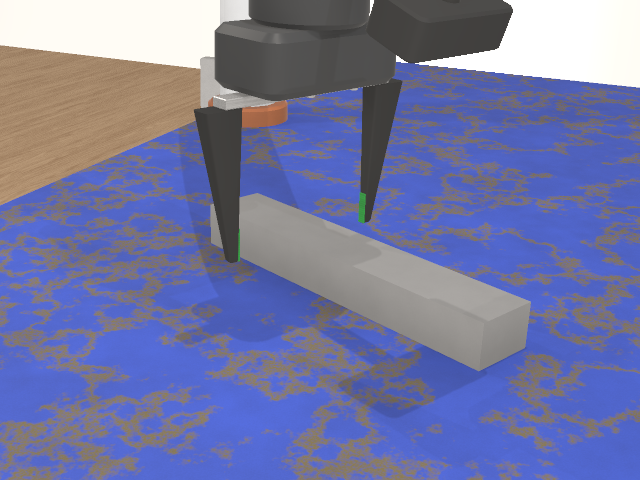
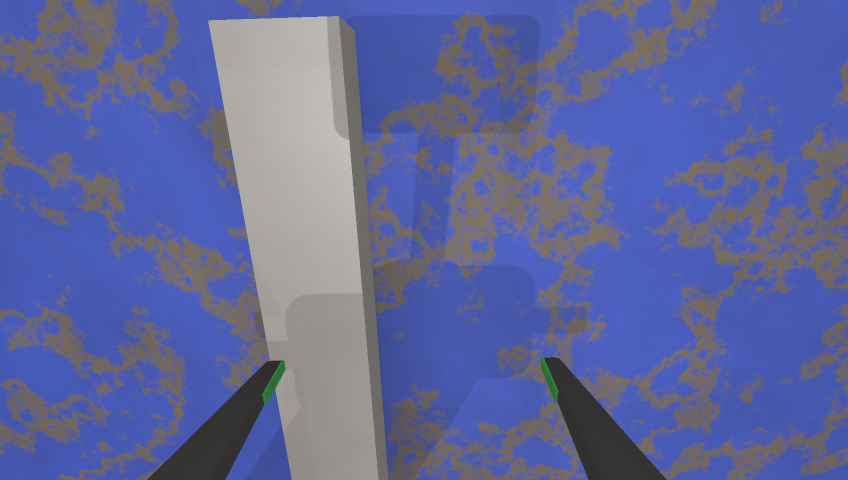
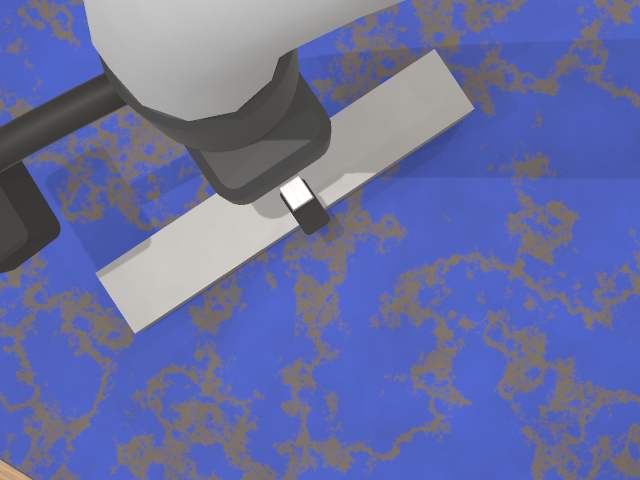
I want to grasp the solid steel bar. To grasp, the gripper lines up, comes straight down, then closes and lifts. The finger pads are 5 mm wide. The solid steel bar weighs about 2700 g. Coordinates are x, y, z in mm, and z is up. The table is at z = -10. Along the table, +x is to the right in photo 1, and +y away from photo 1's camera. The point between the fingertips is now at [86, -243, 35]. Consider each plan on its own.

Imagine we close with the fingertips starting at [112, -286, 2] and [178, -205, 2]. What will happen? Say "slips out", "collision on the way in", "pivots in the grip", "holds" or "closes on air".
pivots in the grip

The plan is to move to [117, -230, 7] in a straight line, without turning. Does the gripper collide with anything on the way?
No.

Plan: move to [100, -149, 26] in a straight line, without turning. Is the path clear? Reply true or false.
true
